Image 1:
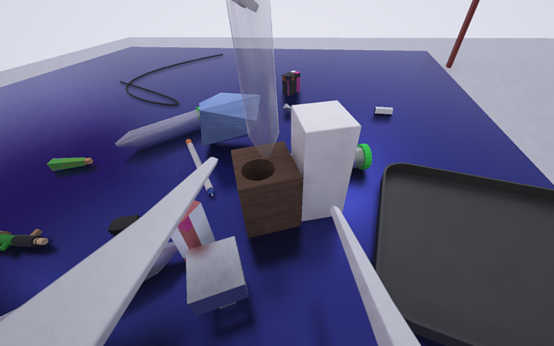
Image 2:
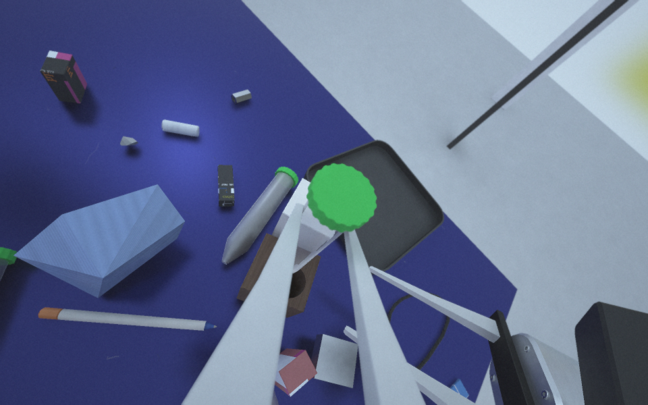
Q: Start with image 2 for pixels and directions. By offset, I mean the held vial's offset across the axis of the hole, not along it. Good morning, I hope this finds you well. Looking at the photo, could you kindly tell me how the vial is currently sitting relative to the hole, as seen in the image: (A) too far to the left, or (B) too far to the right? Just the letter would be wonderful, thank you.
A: A
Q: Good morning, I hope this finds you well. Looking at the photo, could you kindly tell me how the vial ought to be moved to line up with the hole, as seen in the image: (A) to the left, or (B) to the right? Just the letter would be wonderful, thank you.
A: B
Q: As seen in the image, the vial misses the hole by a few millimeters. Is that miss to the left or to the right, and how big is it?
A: To the left, 8 mm
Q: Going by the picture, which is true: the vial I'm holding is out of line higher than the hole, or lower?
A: higher
